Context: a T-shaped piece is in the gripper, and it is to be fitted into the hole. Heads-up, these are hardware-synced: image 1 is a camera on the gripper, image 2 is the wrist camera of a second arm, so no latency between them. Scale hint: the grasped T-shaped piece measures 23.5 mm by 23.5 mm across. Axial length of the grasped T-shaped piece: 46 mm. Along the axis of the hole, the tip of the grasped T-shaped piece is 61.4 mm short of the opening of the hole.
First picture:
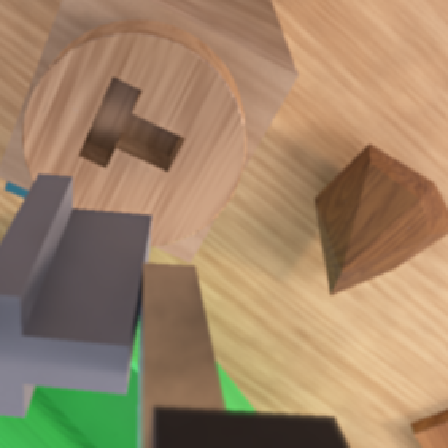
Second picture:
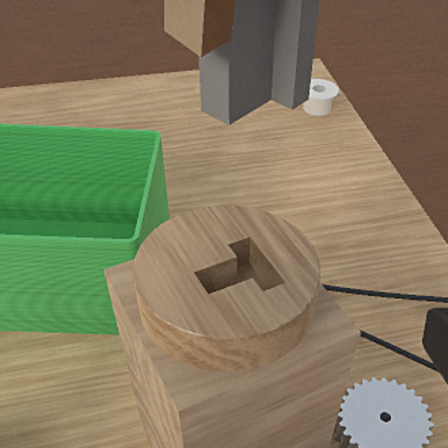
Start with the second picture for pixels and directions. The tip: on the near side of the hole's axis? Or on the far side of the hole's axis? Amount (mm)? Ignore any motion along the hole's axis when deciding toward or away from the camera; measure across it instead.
1.3 mm to the far side

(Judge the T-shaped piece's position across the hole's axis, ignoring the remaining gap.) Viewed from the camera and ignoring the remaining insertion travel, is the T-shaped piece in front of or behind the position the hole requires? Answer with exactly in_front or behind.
behind

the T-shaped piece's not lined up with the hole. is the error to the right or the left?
to the right

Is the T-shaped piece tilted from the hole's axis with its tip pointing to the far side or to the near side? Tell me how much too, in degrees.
0.0°

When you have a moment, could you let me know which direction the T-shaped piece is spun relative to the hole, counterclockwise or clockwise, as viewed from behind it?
Counterclockwise
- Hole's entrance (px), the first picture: [136, 136]
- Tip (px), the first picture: [95, 230]
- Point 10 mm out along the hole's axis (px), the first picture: [132, 149]
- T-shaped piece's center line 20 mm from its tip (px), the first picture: [79, 279]
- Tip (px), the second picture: [245, 100]
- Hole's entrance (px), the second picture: [234, 270]
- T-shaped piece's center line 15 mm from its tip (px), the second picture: [246, 41]
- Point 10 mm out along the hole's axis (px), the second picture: [234, 249]
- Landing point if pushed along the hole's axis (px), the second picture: [242, 268]
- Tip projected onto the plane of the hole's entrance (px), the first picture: [126, 132]
